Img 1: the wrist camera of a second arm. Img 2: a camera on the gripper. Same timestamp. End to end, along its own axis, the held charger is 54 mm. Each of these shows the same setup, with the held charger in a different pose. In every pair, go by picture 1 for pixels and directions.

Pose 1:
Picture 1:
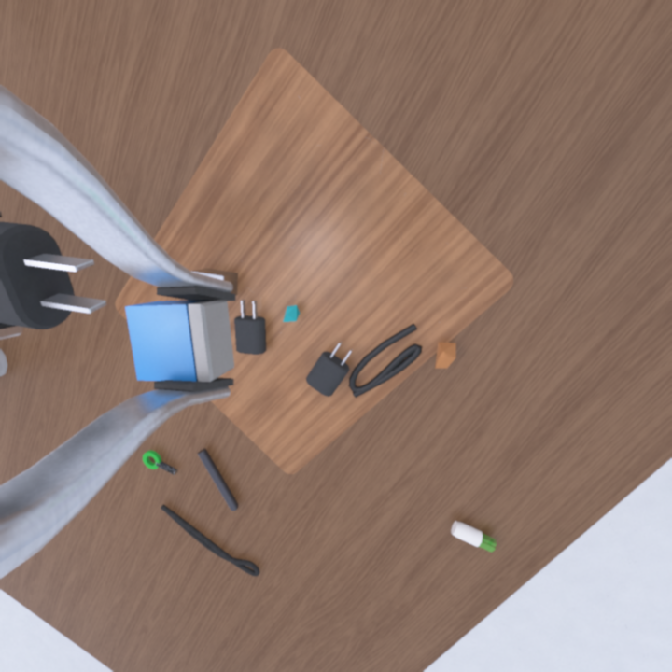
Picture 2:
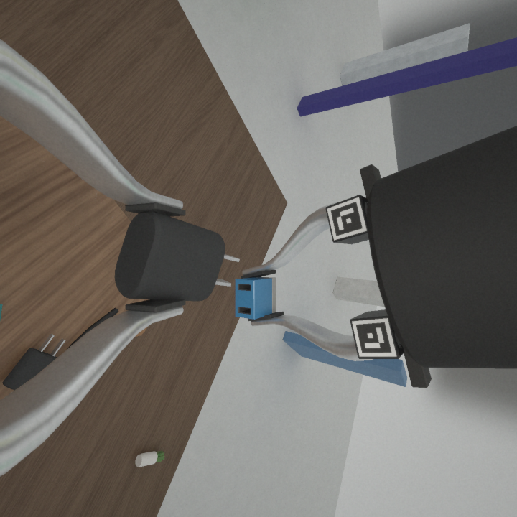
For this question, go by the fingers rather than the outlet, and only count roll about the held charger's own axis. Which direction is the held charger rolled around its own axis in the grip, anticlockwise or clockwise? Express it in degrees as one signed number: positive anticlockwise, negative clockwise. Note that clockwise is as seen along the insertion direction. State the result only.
-16.4
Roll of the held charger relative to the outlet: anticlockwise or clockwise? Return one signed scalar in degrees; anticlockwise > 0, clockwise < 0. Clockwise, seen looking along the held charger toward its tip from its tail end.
-16.4
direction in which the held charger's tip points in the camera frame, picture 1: [0.97, 0.15, -0.20]

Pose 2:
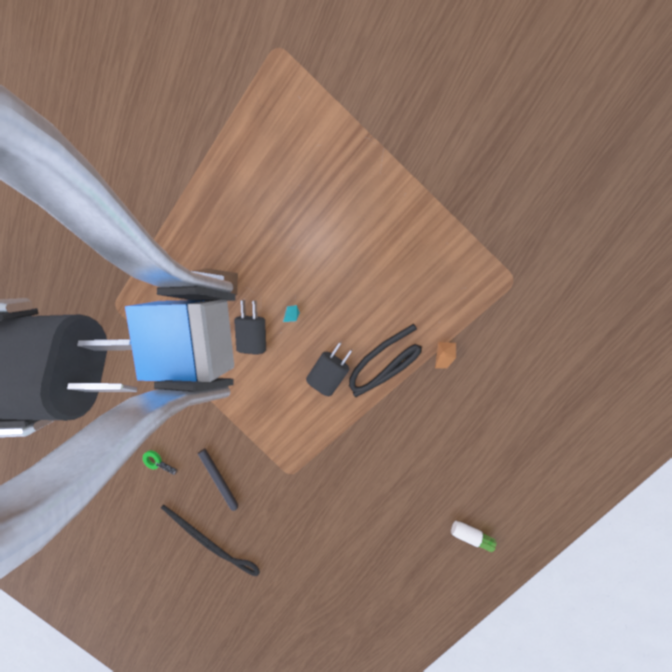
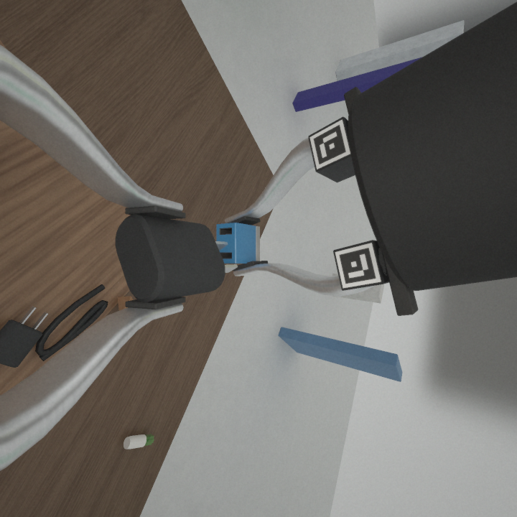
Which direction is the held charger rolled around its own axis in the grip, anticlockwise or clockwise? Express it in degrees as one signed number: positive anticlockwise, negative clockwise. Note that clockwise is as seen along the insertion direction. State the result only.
27.4
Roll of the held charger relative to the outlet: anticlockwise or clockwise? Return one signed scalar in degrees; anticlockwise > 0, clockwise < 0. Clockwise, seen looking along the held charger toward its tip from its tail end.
27.4
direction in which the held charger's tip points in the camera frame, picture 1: [0.98, -0.02, -0.19]

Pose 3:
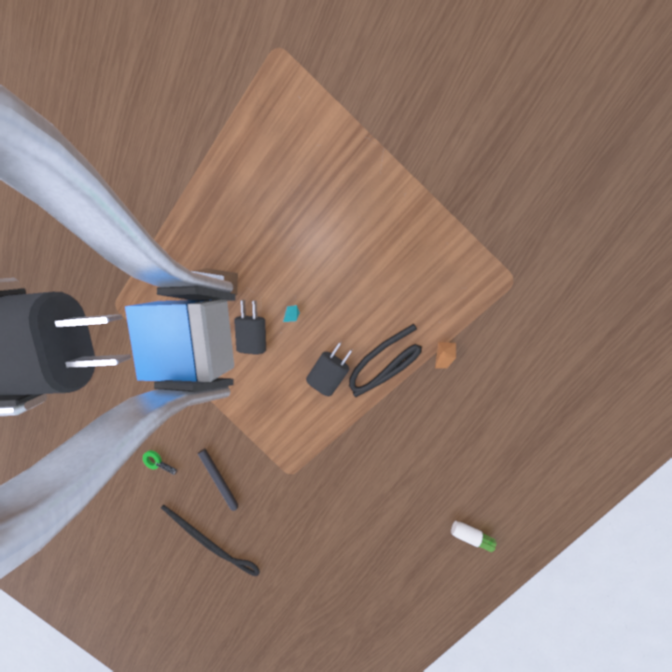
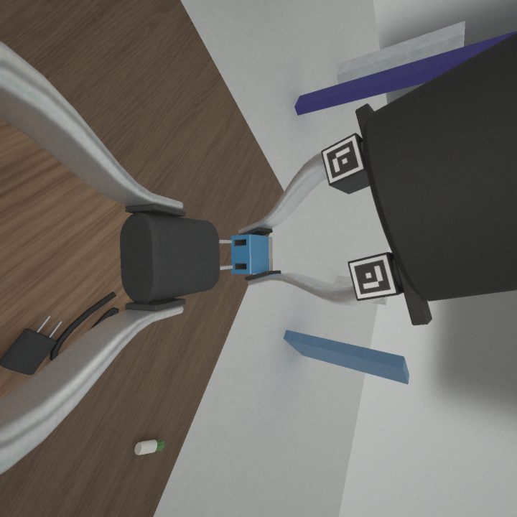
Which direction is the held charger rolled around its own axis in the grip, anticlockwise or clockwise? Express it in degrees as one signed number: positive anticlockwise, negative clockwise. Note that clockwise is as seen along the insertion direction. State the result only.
0.1
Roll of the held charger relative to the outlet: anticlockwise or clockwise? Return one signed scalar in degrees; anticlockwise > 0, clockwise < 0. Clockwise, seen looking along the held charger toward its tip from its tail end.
-0.9
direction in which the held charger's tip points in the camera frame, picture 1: [0.98, -0.06, -0.18]

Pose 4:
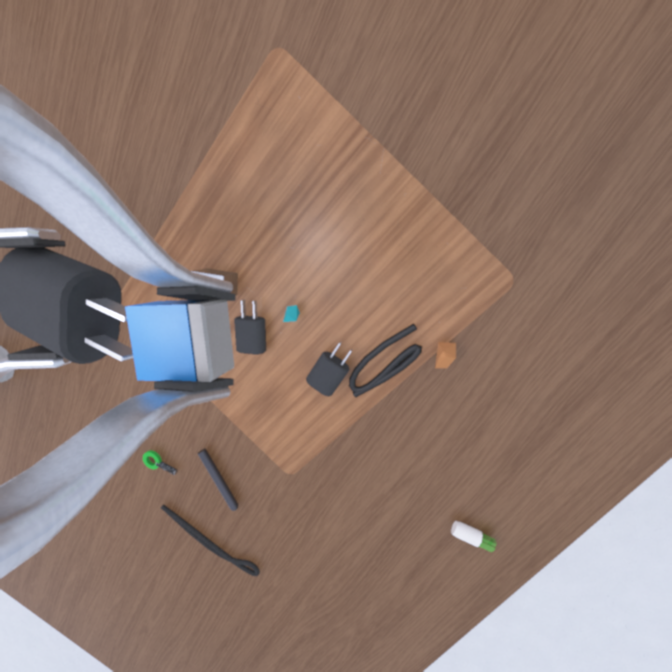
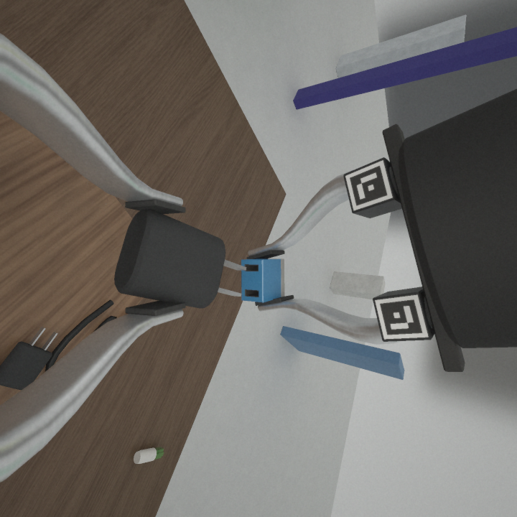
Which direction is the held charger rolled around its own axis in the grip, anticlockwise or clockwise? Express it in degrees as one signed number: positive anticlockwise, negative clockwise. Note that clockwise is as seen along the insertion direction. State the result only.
1.7
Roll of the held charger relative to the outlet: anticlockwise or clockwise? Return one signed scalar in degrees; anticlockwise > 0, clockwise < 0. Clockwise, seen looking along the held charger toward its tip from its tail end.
0.0
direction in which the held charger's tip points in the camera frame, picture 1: [0.88, 0.32, -0.35]

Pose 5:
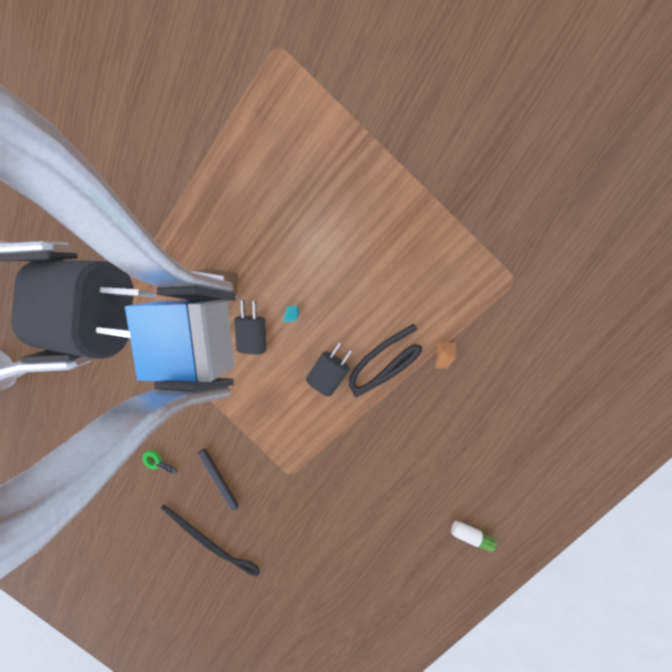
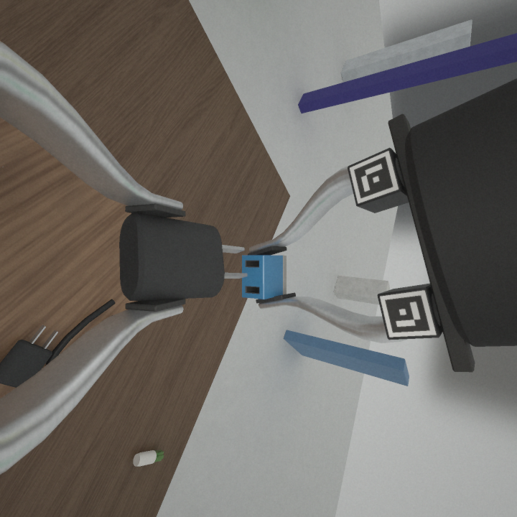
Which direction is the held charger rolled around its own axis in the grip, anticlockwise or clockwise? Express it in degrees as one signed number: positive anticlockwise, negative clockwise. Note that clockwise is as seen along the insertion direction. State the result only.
13.1
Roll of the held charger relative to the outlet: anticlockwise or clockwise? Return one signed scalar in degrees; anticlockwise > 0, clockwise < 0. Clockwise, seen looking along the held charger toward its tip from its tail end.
12.7
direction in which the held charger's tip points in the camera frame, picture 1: [0.91, 0.10, -0.41]

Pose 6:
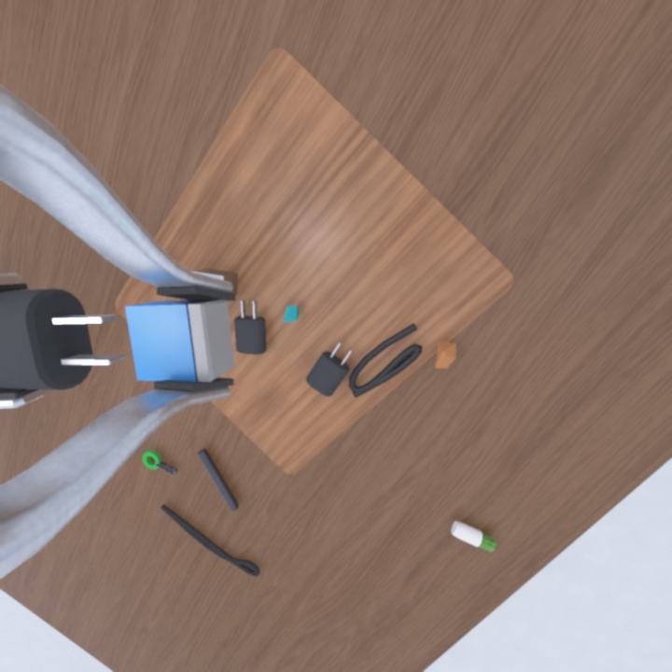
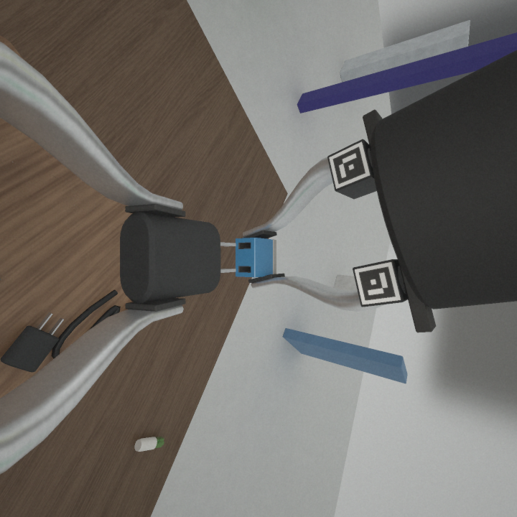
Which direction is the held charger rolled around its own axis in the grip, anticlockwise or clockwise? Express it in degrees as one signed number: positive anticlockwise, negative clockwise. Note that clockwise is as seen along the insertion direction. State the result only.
0.0
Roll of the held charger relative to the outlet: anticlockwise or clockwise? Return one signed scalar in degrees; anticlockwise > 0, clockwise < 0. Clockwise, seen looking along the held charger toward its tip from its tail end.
0.0
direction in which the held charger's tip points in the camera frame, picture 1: [0.97, -0.01, -0.23]
